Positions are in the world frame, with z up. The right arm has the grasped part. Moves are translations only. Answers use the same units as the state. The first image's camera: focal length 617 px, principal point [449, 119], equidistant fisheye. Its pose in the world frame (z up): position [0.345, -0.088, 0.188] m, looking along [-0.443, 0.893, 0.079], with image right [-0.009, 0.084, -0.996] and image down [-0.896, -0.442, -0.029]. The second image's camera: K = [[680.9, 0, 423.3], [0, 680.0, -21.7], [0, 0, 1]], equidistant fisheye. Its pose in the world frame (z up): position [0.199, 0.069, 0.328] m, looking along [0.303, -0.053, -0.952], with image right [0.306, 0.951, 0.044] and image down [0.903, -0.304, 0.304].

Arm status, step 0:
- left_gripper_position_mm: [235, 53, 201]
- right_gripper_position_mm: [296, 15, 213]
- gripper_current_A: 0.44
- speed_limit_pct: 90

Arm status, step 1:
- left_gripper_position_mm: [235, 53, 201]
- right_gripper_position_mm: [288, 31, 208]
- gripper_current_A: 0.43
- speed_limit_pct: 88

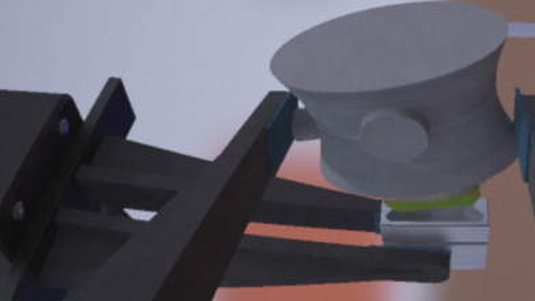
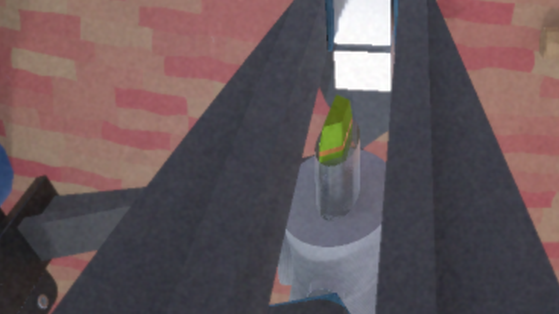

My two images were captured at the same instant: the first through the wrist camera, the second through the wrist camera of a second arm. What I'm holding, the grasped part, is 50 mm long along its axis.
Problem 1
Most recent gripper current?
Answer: 0.43 A
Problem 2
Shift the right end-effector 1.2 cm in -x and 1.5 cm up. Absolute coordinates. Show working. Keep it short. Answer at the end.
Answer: Now at [288, 31, 208]
Move by [-12, 0, 15]
x: 288 - 12 = 276
y: 31 + 0 = 31
z: 208 + 15 = 223
=> [276, 31, 223]
